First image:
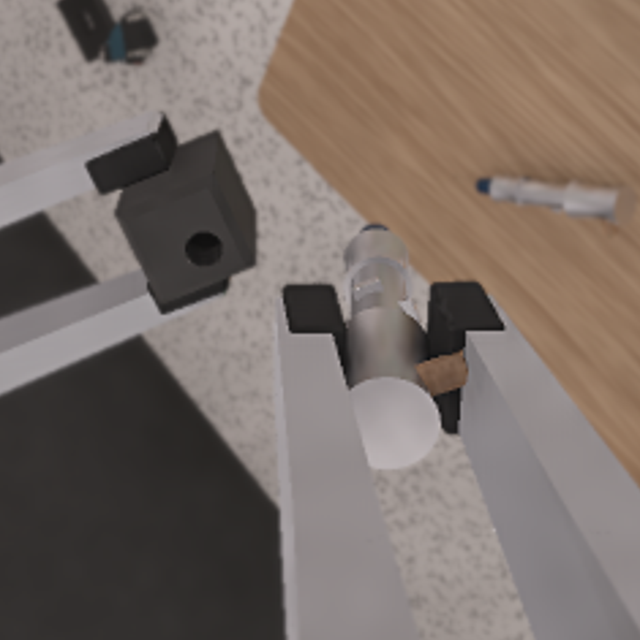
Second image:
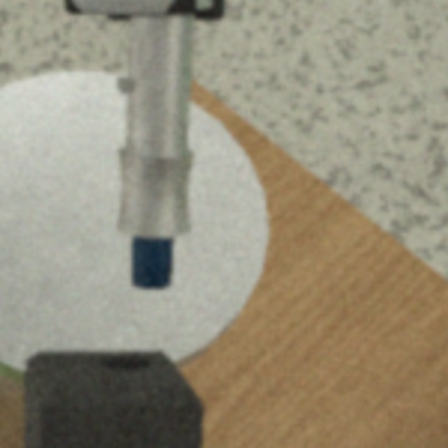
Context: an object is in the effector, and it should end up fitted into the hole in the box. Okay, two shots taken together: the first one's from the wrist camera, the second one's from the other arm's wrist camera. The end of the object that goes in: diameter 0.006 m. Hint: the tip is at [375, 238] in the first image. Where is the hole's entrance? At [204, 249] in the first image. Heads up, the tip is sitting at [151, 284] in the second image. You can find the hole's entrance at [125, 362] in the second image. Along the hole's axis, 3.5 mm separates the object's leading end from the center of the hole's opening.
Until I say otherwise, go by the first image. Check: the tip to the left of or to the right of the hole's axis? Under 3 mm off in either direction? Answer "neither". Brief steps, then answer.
Tip at [375, 238], hole at [204, 249]
Gap along the axis ≈ 3.5 mm
Pushed straight in, it lands at [373, 231]
Its miss has a component of 169.8 px right
Scale that way ≈ 5.77 px/mm
Offset = 169.8 / 5.77 = 29.4 mm
Final answer: right
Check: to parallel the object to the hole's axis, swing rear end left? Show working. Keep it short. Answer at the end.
Tip at [375, 238]
50 mm back along its center line: [384, 390]
If it were straight, that would be at [411, 385]
The difference has a component of 27.4 px left
At about 7.72 px/mm, that's 27.4 / 7.72 = 3.5 mm
Its rear end leans asin(3.5 / 50) = 4° that way, so its tip points right
Final answer: no
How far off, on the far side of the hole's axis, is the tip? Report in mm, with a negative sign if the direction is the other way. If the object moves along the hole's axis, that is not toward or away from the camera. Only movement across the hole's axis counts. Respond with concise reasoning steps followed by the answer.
The first image: tip at [375, 238], hole at [204, 249]
The second image: tip at [151, 284], hole at [125, 362]
Let g be the gap along the axis, d the offset away from the first image's camera, and s the offset to the right in the first image
s ≈ 29.4 mm
In the first image it looks -5.0 mm out along the axis: 0.39 g + 0.9 d - 0.17 s = -5.0
In the second image it looks 11.4 mm out along the axis: 0.96 g - 0.04 d + 0.27 s = 11.4
Solving: g = 3.5 mm, d = -1.5 mm
Final answer: -1.5
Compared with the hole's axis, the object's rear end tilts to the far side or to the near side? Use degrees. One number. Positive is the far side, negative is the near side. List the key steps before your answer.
If it were straight, the object would be seen about 23° from end-on
It's seen about 23° from end-on
Its rear end leans 23 - 23 = 0°
Final answer: 0
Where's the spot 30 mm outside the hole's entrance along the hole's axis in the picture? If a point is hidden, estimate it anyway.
[195, 327]
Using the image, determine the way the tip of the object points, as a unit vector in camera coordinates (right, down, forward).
[0.06, -0.33, 0.94]
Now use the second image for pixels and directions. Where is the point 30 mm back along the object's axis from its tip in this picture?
[159, 75]
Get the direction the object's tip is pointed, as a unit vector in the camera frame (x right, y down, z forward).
[0.00, 0.95, 0.33]
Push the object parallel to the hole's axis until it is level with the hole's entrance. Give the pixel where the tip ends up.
[150, 307]
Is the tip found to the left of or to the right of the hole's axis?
right
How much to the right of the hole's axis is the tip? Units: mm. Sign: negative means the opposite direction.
3.1
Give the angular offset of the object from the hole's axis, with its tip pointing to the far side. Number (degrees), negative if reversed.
4
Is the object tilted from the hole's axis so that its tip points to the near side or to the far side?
far side
